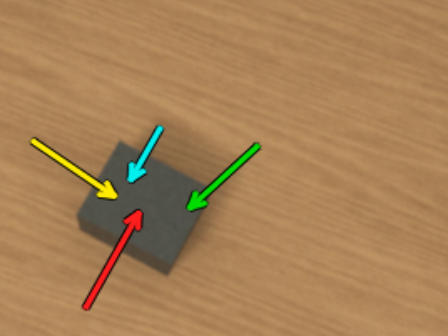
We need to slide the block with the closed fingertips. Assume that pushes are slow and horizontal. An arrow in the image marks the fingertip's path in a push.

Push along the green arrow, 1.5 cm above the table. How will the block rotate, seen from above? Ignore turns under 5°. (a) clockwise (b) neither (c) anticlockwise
a
